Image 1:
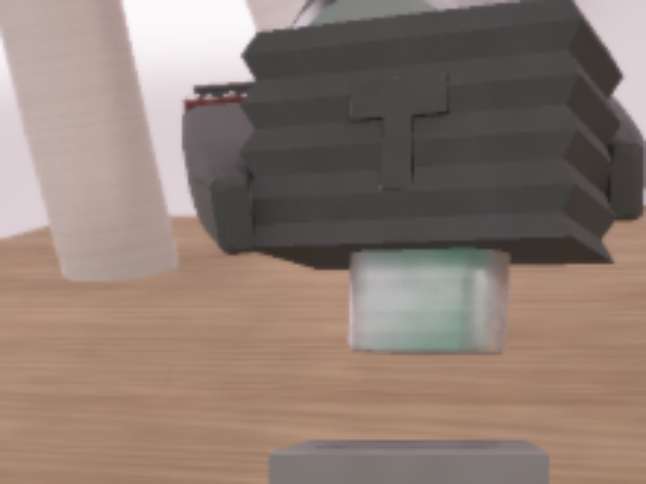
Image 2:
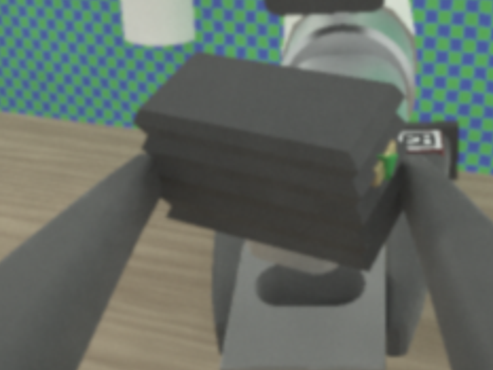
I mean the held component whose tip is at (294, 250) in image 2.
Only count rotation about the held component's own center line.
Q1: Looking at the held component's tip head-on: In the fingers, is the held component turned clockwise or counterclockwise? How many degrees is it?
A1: 26° counterclockwise
